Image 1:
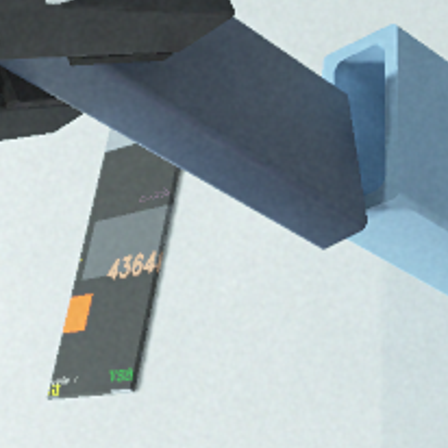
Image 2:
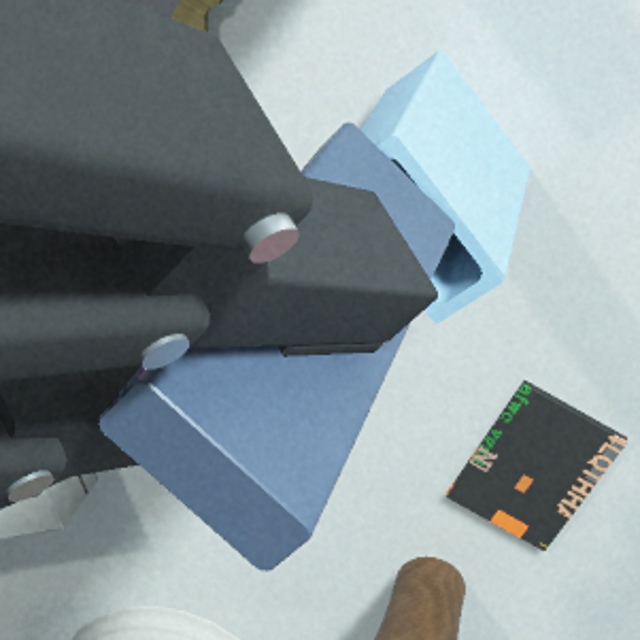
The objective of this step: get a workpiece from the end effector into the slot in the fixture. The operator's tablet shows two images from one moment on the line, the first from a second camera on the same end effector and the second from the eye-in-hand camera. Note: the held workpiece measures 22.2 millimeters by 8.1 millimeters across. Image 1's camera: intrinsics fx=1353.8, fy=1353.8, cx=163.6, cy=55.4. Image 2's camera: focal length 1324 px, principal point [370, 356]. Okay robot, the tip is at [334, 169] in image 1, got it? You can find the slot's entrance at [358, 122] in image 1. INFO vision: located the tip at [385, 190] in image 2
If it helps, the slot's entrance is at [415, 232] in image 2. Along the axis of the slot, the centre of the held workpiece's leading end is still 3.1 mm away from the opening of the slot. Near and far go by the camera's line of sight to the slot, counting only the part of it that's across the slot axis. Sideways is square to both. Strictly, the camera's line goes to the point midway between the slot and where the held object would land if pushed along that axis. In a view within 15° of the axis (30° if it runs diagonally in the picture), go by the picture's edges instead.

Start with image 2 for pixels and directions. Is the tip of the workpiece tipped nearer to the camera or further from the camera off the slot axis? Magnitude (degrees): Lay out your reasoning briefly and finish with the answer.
Tip at [385, 190]
50 mm back along its center line: [289, 343]
If it were straight, that would be at [310, 339]
The difference has a component of 13.1 px further from the camera
At about 7.73 px/mm, that's 13.1 / 7.73 = 1.7 mm
Its rear end leans asin(1.7 / 50) = 2° that way, so its tip points nearer to the camera
Answer: nearer, 2 degrees
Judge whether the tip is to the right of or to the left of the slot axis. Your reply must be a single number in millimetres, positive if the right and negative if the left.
-6.6
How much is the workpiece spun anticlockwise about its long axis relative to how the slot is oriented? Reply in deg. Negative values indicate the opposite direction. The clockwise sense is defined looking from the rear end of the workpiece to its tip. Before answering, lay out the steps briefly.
Across its tip, its midline runs from [330, 136] to [440, 243]
Matched to the slot, that would run from [338, 129] to [431, 249]
So it's rolled about 9° anticlockwise
Answer: 9
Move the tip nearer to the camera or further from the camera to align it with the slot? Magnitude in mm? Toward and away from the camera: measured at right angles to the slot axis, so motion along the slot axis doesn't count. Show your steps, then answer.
Image 2: tip at [385, 190], slot at [415, 232]
Image 1: tip at [334, 169], slot at [358, 122]
Let g be the gap along the axis, d the offset away from image 2's camera, and s the offset to the right in image 2
s ≈ -6.6 mm
In image 2 it looks -3.9 mm out along the axis: 0.39 g + 0.92 d + 0.04 s = -3.9
In image 1 it looks -0.7 mm out along the axis: 0.76 g - 0.19 d + 0.62 s = -0.7
Solving: g = 3.1 mm, d = -5.3 mm
Answer: further, 5.3 mm
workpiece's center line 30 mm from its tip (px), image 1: [178, 71]
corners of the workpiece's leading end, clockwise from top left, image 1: [302, 116], [348, 90], [370, 228], [320, 253]
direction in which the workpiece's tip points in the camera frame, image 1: [0.70, 0.44, 0.57]
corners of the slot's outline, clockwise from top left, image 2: [343, 187], [392, 153], [487, 275], [438, 307]
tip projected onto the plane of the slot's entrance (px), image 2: [389, 183]
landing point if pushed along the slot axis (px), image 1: [349, 178]
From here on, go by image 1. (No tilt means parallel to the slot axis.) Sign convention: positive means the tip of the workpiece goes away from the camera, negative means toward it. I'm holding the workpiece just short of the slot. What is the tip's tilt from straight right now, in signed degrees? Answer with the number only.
3
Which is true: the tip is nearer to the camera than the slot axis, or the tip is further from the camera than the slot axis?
nearer
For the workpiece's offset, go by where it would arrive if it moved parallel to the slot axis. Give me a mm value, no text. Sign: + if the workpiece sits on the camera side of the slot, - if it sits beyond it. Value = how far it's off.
4.6
